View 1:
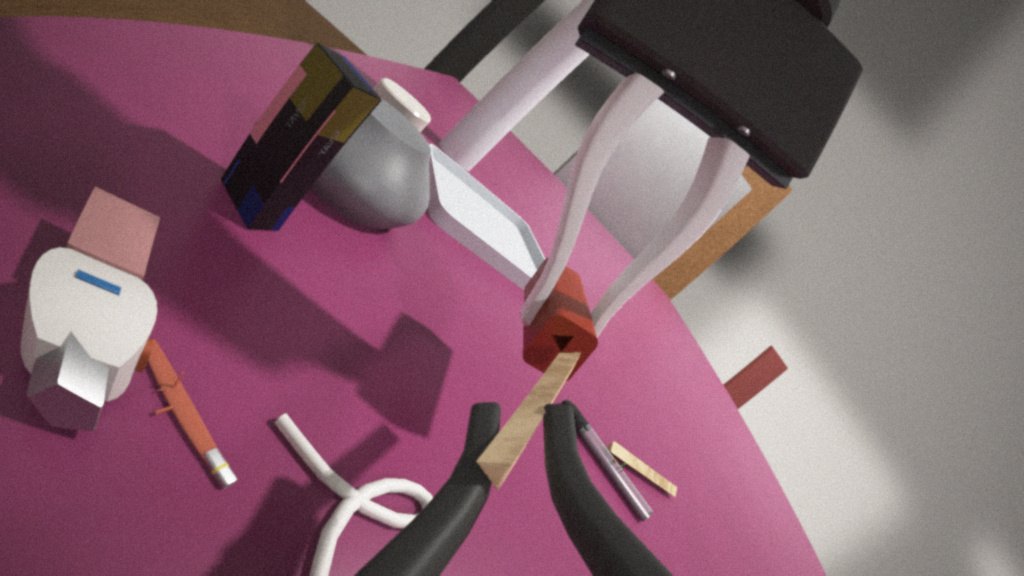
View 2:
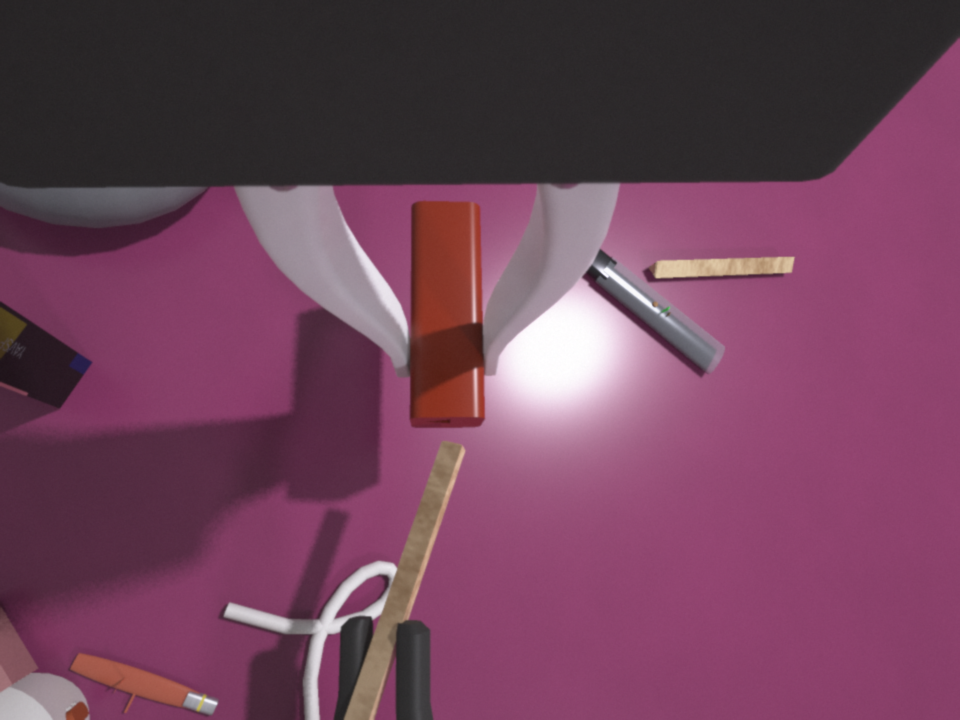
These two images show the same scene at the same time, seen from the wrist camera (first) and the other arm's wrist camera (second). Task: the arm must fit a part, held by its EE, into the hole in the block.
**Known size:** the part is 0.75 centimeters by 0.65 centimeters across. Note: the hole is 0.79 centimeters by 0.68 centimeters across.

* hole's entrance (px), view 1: (562, 341)
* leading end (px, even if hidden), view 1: (570, 358)
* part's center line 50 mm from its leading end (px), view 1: (531, 419)
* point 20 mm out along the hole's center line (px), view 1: (566, 371)
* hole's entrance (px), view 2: (442, 421)
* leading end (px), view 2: (456, 444)
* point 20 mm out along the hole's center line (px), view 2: (442, 496)
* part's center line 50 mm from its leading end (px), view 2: (392, 633)
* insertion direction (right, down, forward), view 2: [-0.02, -0.97, 0.24]
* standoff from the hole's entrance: 6.2 mm
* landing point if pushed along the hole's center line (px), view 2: (456, 421)
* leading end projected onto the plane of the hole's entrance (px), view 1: (569, 349)
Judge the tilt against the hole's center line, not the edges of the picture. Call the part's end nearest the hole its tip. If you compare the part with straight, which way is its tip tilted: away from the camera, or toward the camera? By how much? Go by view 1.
Away from the camera, 14 degrees
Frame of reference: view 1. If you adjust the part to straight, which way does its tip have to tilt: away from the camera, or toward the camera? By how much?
Toward the camera, 14 degrees
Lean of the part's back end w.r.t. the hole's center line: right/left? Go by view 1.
left
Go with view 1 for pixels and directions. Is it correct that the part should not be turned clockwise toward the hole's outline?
No
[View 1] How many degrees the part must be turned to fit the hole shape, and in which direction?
11° clockwise
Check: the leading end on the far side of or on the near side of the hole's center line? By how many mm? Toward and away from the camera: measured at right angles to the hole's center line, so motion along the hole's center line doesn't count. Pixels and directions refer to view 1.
far side, 3.6 mm
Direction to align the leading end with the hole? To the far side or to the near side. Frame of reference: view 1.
near side
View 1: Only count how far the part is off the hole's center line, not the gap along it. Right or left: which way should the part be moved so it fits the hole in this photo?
left
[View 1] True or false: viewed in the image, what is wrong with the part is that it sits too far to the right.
True
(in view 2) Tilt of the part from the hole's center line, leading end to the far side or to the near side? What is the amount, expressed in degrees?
far side, 2°
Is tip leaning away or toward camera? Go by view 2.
away
